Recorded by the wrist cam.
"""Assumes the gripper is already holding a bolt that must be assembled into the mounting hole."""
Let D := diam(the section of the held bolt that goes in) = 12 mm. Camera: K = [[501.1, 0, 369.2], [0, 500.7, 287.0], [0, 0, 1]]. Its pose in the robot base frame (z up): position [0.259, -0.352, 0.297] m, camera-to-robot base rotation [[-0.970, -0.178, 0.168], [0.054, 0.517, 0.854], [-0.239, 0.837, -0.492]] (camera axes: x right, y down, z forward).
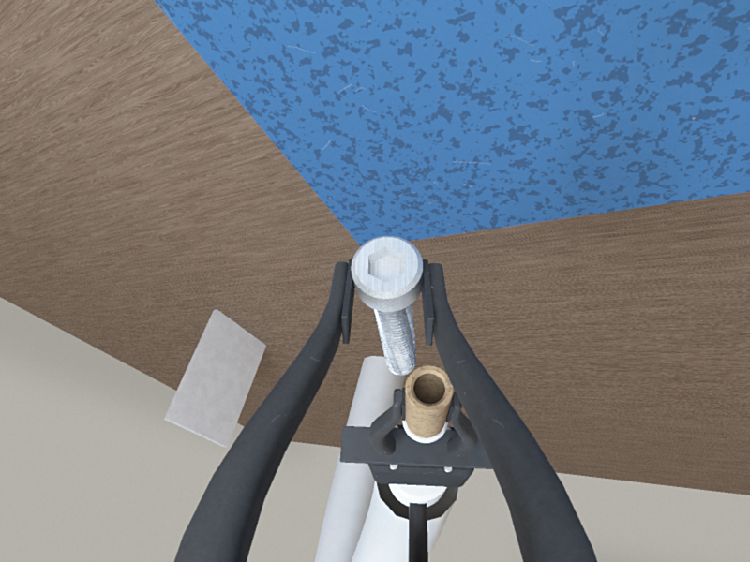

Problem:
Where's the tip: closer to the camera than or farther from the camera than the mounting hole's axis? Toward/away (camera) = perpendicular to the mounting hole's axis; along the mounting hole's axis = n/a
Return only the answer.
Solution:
Farther

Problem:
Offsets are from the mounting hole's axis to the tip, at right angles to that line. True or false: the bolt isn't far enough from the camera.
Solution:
False

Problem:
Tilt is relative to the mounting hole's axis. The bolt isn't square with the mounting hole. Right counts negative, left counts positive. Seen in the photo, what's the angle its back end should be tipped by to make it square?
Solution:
-2°

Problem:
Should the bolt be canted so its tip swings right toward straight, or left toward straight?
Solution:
Left

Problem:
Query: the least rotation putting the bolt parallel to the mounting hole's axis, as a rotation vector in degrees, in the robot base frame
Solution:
[2, 0, -2]

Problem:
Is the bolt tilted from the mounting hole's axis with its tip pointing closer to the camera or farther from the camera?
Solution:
Farther

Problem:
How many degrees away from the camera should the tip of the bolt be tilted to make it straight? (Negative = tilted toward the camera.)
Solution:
-2°

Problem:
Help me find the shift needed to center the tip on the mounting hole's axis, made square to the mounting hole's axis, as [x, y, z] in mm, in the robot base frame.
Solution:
[-12.5, 0.2, 4.7]

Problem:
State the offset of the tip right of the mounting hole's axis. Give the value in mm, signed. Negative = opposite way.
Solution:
-11.7

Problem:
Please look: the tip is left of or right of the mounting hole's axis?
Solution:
Left

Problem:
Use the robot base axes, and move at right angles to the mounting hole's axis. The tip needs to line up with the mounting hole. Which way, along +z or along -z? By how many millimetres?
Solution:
+z, 4.7 mm
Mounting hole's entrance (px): (429, 387)
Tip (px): (401, 361)
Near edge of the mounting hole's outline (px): (428, 403)
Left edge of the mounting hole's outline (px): (413, 386)
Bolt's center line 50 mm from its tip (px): (393, 309)
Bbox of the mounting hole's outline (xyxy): [413, 372, 445, 403]
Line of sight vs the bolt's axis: 19°
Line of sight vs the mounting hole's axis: 18°
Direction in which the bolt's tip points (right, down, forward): [0.10, 0.45, 0.89]
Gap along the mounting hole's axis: 10.9 mm
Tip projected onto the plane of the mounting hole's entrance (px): (401, 370)
